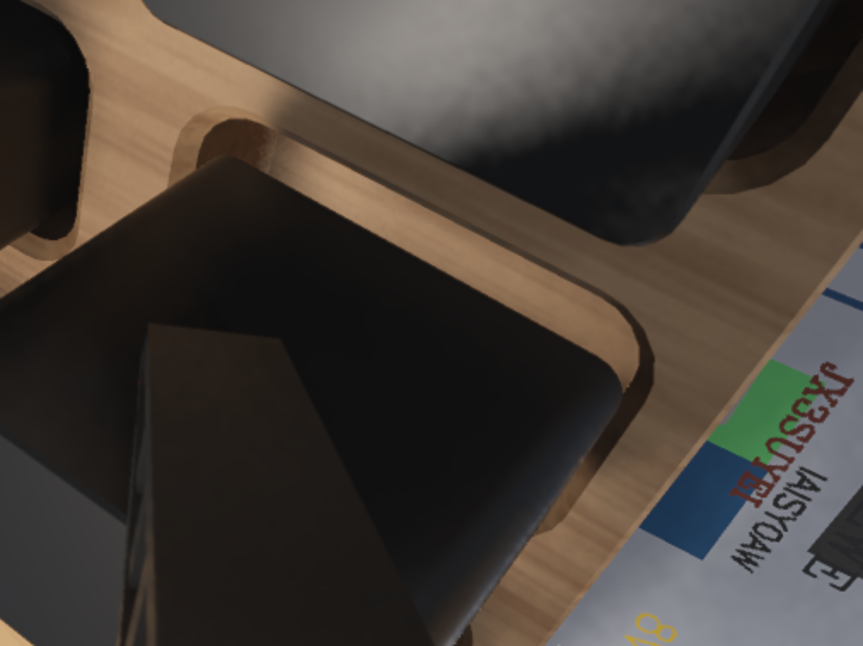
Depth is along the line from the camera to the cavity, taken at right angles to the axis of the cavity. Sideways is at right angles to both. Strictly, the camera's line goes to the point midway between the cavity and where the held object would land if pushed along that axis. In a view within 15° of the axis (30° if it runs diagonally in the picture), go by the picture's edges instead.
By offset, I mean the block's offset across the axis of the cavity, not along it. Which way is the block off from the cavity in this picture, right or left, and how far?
Right, 1.6 mm
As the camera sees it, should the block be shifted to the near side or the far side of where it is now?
the far side
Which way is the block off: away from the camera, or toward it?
toward
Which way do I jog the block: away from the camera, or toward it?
away
